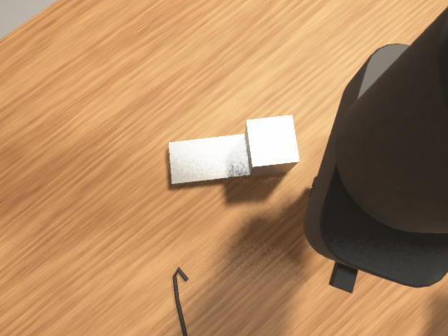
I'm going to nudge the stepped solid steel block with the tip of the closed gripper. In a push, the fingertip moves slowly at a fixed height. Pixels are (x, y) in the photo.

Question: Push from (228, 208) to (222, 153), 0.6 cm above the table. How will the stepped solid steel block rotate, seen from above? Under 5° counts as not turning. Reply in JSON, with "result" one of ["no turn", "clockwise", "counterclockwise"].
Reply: {"result": "clockwise"}
